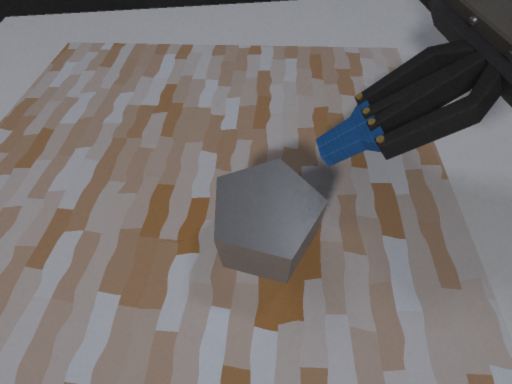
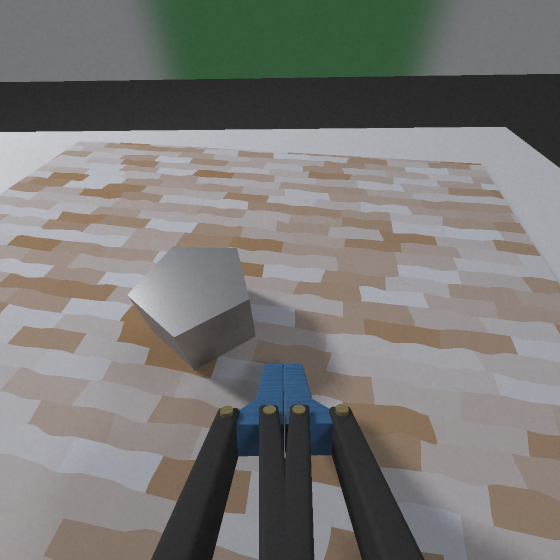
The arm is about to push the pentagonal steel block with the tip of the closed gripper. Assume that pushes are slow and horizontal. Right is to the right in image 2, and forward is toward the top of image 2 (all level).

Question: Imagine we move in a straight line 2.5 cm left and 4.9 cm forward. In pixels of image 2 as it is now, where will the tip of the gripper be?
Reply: (241, 297)

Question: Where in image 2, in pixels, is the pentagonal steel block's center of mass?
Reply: (201, 302)

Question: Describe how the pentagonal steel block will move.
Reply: It slides, and turns counterclockwise by about 25° (seen from above).
